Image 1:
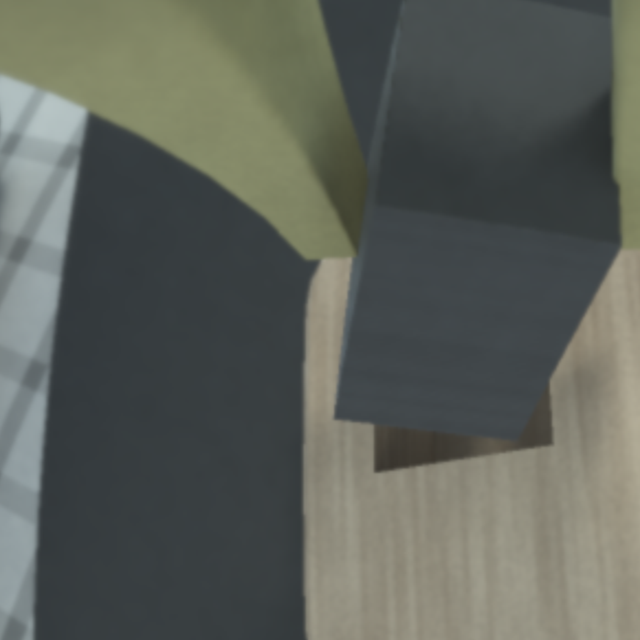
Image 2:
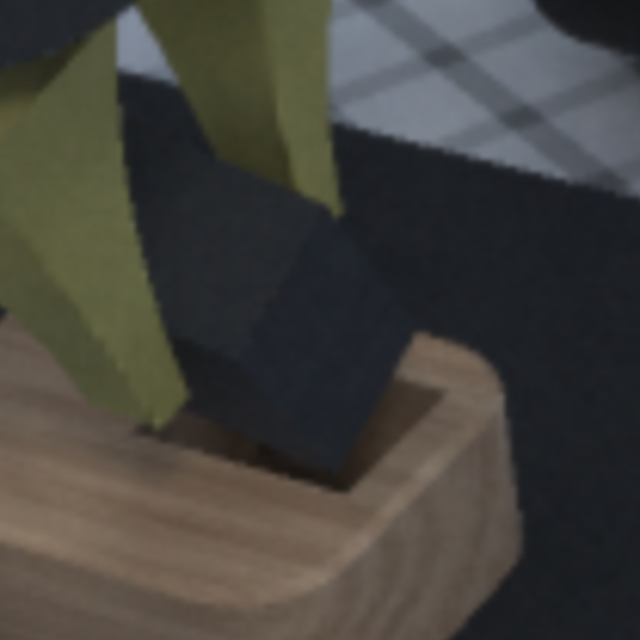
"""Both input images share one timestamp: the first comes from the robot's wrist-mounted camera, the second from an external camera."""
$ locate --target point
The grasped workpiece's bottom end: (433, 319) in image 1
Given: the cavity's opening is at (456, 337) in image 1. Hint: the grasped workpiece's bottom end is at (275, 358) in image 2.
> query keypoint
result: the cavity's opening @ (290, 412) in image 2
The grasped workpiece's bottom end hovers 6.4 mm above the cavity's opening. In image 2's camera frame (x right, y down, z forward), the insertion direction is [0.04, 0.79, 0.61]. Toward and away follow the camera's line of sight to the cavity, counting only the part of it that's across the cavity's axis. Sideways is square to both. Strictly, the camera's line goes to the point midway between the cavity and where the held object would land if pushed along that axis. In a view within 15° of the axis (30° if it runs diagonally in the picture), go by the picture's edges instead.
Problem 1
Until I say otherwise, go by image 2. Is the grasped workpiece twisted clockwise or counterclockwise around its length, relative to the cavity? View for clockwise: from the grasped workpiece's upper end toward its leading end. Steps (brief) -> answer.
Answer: Across its leading end, its midline runs from (234, 431) to (317, 286)
Matched to the cavity, that would run from (238, 433) to (312, 285)
So it's rolled about 4° clockwise
So: clockwise
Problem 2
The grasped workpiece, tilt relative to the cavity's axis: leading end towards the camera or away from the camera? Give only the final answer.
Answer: away
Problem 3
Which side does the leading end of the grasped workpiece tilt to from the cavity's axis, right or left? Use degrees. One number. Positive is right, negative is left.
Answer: 14
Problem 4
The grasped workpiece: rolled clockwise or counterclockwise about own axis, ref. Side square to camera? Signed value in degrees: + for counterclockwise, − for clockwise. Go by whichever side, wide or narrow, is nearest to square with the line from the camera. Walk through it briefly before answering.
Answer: Across its leading end, its midline runs from (234, 431) to (317, 286)
Square to the camera, that would run from (209, 412) to (342, 305)
So it's rolled about 24° counterclockwise
So: 24
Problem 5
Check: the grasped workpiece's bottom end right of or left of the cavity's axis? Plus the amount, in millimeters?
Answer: 0.5 mm left
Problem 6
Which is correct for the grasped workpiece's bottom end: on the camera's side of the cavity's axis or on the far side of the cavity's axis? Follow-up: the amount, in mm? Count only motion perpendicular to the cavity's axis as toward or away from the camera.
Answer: 0.4 mm to the far side
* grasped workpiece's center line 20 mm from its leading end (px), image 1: (476, 186)
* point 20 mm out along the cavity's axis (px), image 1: (373, 250)
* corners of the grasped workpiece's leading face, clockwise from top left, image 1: (358, 209), (521, 233), (517, 441), (333, 420)
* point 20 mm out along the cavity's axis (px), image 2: (261, 245)
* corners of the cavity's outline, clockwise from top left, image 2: (130, 432), (237, 333), (449, 392), (347, 495)
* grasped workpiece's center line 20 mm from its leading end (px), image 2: (209, 278)
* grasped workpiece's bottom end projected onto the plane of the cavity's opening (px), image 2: (285, 410)
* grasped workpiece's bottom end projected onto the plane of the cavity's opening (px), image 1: (457, 343)
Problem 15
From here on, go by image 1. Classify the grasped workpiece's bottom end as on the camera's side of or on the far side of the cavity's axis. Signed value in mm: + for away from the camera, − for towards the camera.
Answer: -0.5
